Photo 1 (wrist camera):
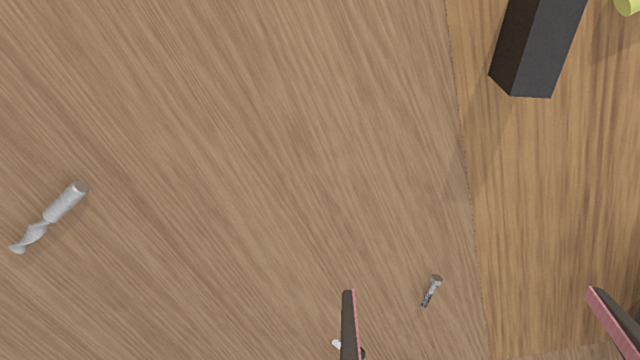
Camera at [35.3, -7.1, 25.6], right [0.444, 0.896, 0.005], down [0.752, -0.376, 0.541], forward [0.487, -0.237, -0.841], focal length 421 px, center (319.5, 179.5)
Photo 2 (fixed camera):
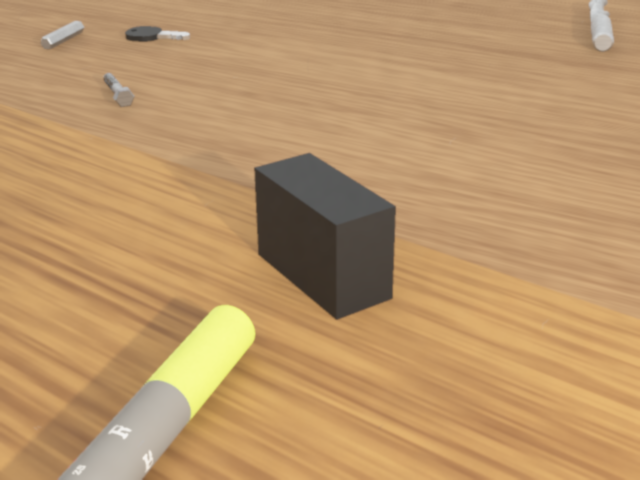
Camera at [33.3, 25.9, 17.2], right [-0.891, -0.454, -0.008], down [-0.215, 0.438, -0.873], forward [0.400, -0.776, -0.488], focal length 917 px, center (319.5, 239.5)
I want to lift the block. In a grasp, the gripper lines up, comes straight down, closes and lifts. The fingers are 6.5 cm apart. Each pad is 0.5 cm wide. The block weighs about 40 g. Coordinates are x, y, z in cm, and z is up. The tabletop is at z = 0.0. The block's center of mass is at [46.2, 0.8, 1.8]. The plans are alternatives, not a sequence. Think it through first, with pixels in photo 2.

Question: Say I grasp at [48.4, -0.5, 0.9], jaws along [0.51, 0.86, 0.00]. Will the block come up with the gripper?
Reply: Open fingertips: [206, 250] and [356, 205]
Their height above the table: 0.9 cm
Way in: clear.
The fingers overlap it by 2.7 cm from their tips.
Width at the pads: 2.3 cm
Once gripped, the pads press on it head-on.
Weight: about 40 g
Center of mass: [322, 232], 2.6 cm horizontally from the middle of where it's gripped
The pads can hold that.
Answer: Yes

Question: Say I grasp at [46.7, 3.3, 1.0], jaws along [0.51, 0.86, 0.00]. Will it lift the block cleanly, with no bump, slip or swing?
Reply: Open fingertips: [184, 309] and [353, 254]
Their height above the table: 1.0 cm
Way in: a finger hits the block at [352, 186].
Answer: No.

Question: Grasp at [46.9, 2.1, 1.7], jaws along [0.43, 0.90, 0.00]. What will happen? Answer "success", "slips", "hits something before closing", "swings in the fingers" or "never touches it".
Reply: Open fingertips: [204, 277] and [359, 219]
Their height above the table: 1.7 cm
Way in: clear.
The fingers overlap it by 1.9 cm from their tips.
Width at the pads: 2.2 cm
Once gripped, the pads press on it head-on.
Weight: about 40 g
Center of mass: [322, 232], 0.1 cm horizontally from the middle of where it's gripped
The pads can hold that.
Answer: success
